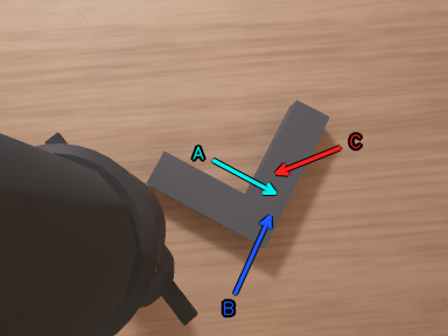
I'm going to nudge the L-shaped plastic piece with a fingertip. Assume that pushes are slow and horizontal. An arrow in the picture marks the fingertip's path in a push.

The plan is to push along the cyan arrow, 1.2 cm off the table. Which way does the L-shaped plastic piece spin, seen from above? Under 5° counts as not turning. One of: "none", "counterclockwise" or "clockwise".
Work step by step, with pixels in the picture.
The push goes from (213, 160) to (274, 192).
In the picture, it goes mostly right.
The center of mass is at (246, 179).
The push's line passes through the center of mass.
Pushing right, through the center of mass, slides it with almost no turn.
Answer: none
